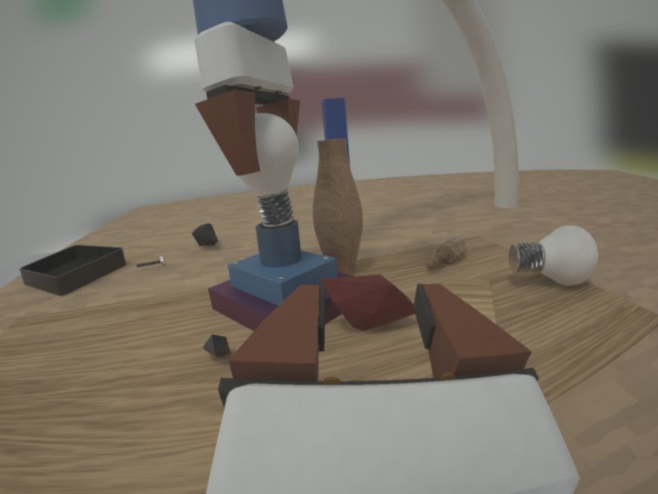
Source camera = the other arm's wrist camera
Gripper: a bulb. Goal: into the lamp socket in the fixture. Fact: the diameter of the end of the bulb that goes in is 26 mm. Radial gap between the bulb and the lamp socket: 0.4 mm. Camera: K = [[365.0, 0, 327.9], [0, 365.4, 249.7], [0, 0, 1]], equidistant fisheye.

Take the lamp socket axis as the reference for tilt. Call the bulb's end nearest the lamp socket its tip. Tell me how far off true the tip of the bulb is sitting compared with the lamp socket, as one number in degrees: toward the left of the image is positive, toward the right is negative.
-6.0°
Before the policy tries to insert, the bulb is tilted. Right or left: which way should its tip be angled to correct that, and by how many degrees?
Left, 6.0 degrees
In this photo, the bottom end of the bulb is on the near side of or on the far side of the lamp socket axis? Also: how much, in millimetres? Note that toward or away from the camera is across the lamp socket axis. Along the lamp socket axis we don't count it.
Can't tell exactly from this view: probably between 14.0 mm to the near side and 1.0 mm to the far side. I'd look again from closer, or from another side.
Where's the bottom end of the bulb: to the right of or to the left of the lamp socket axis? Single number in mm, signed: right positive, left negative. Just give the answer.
1.9
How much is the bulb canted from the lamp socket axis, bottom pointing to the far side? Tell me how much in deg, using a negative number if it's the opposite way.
6.2
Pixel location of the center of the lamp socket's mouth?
(276,224)
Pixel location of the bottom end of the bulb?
(278,221)
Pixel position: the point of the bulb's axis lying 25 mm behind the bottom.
(271,191)
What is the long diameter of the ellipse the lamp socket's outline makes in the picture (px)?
34
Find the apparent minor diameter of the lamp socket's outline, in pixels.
8
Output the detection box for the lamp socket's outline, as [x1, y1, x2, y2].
[259, 219, 293, 228]
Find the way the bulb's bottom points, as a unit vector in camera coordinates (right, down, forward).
[0.17, 0.89, 0.42]
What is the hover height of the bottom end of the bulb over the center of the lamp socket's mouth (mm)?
1.9
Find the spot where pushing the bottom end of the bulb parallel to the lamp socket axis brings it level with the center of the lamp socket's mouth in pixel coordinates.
(279,224)
